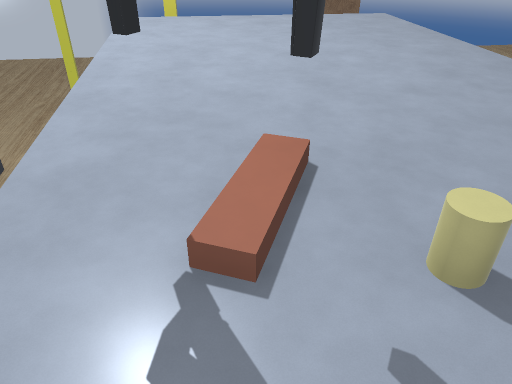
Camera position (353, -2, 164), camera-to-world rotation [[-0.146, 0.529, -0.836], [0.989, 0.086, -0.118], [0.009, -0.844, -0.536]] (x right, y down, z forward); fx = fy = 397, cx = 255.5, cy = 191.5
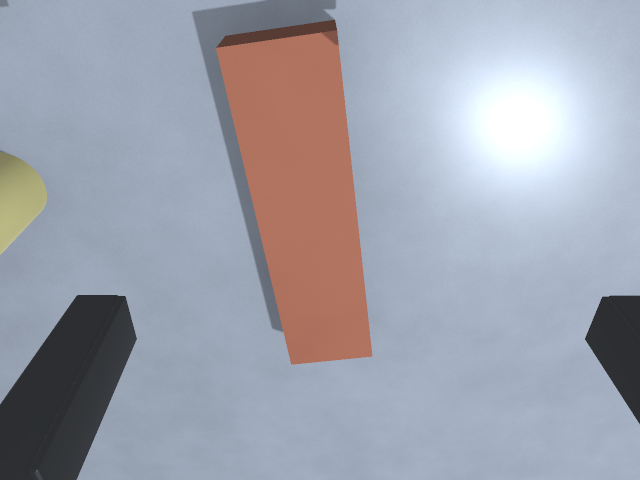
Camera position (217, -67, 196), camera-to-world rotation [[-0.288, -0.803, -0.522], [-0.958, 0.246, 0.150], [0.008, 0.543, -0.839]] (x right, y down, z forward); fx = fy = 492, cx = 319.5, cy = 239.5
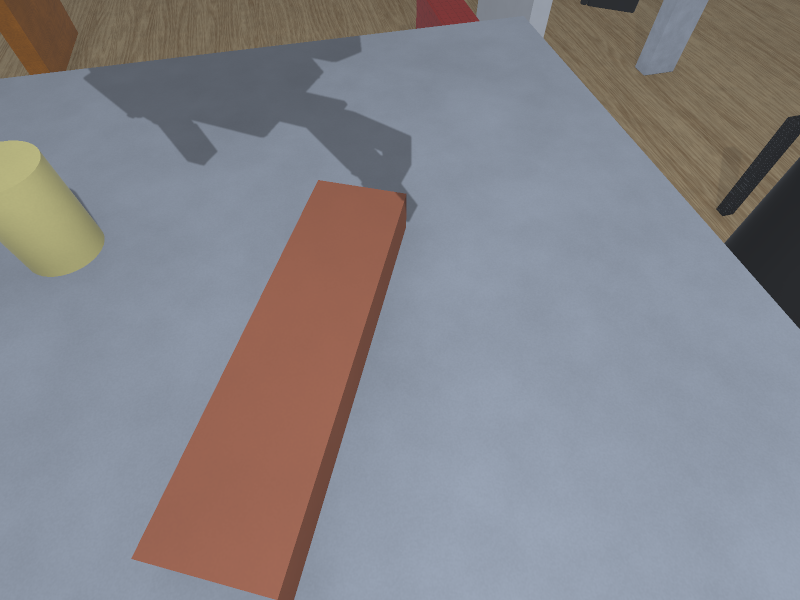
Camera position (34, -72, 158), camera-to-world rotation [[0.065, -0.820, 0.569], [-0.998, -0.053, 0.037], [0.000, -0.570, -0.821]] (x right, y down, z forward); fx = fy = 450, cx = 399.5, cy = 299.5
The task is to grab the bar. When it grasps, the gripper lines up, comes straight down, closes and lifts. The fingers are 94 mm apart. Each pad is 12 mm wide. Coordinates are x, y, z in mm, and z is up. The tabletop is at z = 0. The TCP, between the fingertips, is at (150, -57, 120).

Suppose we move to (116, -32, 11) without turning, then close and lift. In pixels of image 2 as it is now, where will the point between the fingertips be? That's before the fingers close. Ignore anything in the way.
(306, 215)

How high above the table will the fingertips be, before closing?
11 mm

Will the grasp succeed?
Yes.

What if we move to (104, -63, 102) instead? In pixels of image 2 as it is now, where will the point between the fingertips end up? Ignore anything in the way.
(417, 385)

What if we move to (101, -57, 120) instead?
(409, 454)

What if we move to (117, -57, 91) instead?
(382, 330)
